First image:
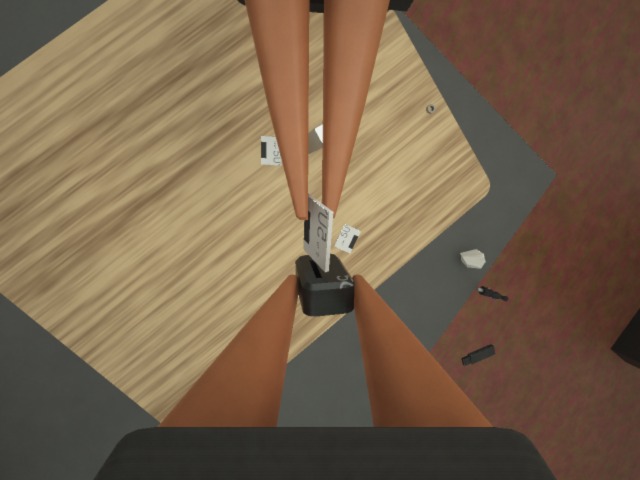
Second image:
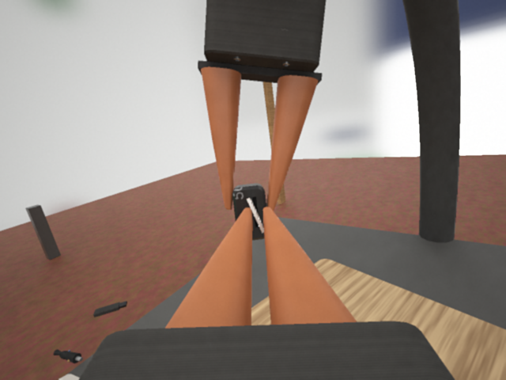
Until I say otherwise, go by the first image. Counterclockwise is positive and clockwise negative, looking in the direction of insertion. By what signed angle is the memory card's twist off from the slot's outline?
+19°
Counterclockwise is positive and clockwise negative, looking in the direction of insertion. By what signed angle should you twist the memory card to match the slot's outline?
-19°
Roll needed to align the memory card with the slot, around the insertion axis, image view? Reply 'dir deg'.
cw 19
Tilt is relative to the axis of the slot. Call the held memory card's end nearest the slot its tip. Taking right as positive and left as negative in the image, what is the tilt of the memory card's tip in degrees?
-3°
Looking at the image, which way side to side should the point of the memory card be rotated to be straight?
Right
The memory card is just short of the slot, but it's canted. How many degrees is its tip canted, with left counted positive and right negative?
+3°
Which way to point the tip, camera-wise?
Toward the camera.
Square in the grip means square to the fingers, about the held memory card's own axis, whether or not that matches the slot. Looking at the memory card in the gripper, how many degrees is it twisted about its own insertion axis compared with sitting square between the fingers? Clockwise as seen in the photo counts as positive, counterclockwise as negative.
-23°
